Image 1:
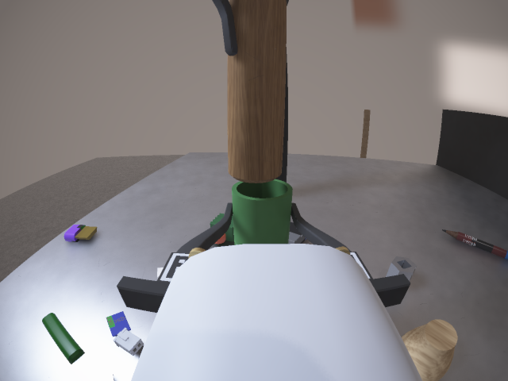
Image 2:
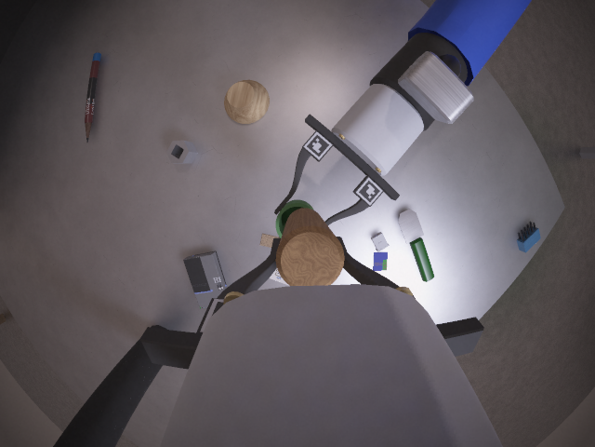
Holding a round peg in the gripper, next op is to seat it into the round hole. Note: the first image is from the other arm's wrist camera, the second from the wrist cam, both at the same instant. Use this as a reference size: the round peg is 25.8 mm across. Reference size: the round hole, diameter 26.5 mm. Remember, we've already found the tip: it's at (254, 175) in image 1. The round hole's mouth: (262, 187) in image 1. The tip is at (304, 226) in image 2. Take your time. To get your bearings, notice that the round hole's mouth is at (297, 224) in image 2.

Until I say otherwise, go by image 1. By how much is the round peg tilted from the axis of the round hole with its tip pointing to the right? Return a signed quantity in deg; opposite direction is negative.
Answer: -1.0
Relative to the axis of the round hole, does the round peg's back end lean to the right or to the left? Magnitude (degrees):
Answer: 1.0° right
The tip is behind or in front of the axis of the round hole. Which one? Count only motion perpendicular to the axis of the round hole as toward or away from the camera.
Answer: In front
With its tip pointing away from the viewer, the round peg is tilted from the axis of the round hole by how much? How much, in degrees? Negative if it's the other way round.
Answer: +1.0
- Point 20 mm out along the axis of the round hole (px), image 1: (262, 149)
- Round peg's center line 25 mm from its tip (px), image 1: (255, 123)
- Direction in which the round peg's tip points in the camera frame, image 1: [-0.01, 0.92, 0.39]
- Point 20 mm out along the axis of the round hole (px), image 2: (297, 230)
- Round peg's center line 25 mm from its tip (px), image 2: (305, 232)
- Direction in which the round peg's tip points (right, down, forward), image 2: [0.00, -0.14, 0.99]
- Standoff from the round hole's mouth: 0.81 cm
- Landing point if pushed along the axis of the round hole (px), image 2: (304, 224)
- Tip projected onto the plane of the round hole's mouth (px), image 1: (254, 190)
